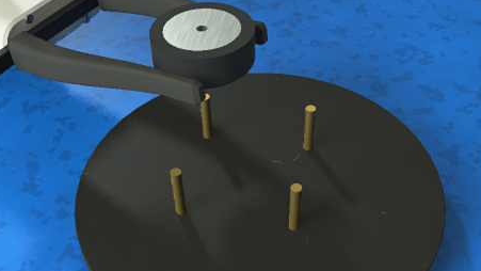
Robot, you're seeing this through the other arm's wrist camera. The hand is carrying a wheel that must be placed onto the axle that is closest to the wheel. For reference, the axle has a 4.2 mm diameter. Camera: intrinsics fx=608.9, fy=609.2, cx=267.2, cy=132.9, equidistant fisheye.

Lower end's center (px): x=204, y=58
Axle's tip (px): x=204, y=96
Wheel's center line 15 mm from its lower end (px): x=201, y=28
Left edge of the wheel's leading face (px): x=153, y=63
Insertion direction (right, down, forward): [0.00, 0.74, 0.67]
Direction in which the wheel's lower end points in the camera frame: [0.00, 0.74, 0.67]
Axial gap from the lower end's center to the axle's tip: 0.0192 m
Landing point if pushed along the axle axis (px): x=206, y=94
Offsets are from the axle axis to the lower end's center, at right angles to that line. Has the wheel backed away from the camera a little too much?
Yes
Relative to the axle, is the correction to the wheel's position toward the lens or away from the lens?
Toward the lens
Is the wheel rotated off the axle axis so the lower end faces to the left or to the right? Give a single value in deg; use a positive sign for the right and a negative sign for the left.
0.0
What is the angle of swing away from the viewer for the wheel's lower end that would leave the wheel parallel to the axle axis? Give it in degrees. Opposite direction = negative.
0.0
